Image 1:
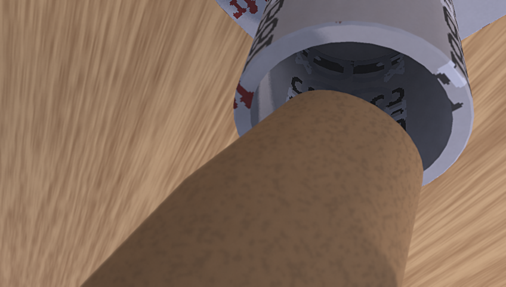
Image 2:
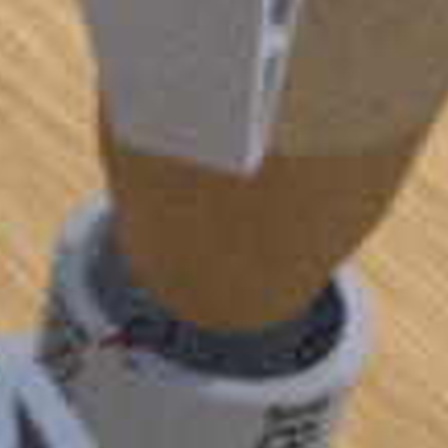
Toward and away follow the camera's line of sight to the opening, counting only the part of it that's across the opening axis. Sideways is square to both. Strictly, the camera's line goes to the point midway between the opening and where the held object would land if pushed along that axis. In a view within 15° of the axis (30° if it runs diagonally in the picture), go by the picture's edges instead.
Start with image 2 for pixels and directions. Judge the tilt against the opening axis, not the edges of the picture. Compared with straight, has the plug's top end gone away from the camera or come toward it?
Toward

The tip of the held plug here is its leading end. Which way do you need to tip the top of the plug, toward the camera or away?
away

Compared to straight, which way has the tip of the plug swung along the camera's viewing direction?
Away from the camera
